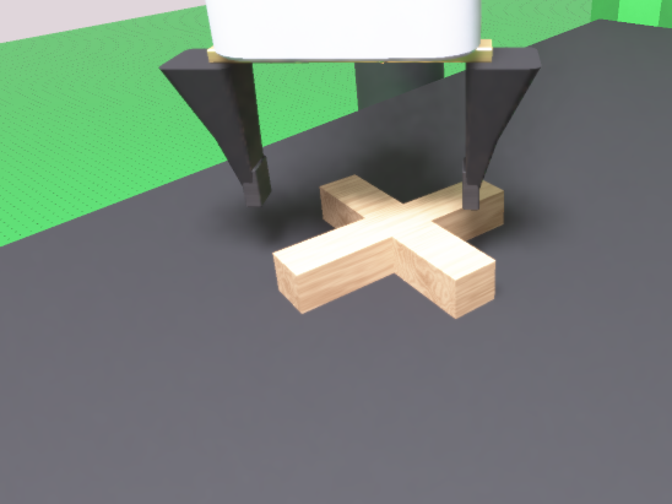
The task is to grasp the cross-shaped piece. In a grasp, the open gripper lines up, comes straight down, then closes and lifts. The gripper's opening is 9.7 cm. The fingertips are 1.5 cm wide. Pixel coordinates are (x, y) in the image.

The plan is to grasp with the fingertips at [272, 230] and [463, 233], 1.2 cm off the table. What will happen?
It's held firmly, and lifts cleanly.
